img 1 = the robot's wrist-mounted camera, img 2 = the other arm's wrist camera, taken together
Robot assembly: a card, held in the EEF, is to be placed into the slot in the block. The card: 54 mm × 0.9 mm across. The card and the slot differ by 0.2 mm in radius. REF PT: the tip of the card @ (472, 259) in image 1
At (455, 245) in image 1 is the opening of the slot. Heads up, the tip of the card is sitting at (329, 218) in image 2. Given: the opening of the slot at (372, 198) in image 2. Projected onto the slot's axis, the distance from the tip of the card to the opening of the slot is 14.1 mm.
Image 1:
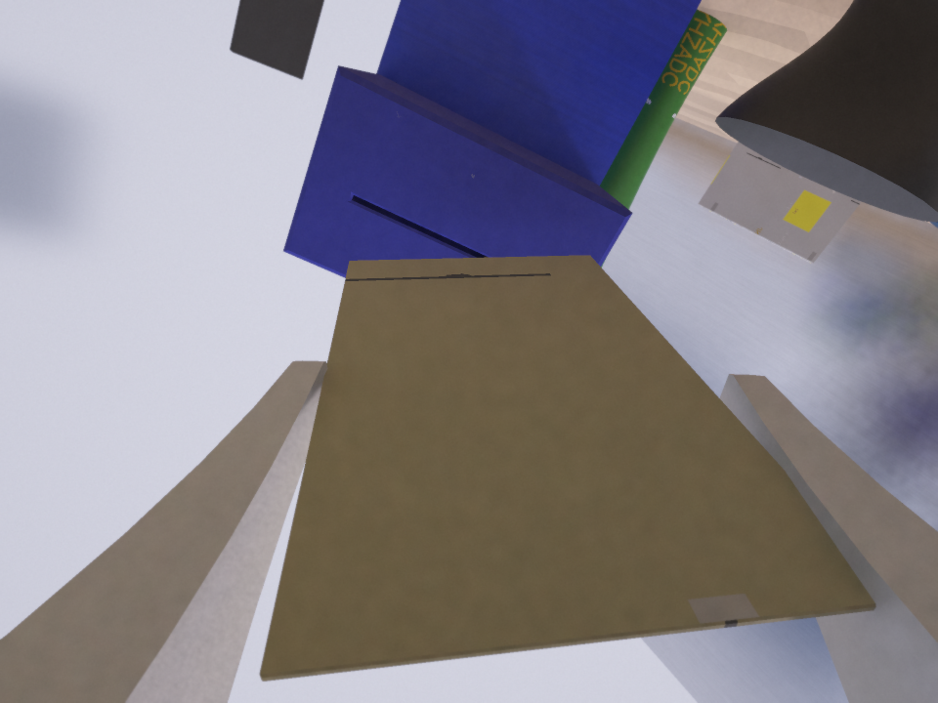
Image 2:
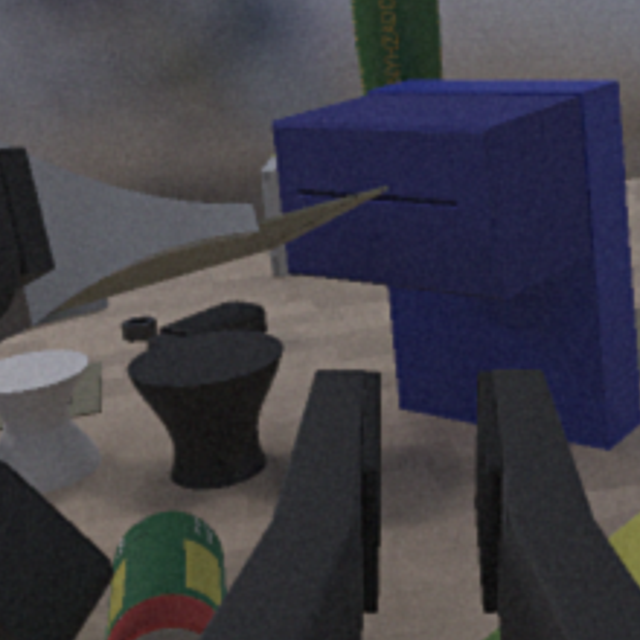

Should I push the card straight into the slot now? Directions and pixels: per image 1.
Not yet. Swing the card's back end 9° to the left and 5° toward the top of the picture, pivoting on its tip. Roll it 24° clockwise, as seen from its back end. Move the card 4.8 mm to the left and 0.6 mm toward the bottom of the picture. Then guide it straight in.
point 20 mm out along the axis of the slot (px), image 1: (449, 269)
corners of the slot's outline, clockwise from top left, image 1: (356, 197), (549, 286), (547, 290), (354, 202)
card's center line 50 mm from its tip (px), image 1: (517, 387)
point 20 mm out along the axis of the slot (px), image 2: (325, 216)
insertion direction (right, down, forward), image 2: [0.59, -0.16, 0.79]
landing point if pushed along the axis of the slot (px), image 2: (361, 206)
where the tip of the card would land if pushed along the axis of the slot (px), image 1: (474, 243)
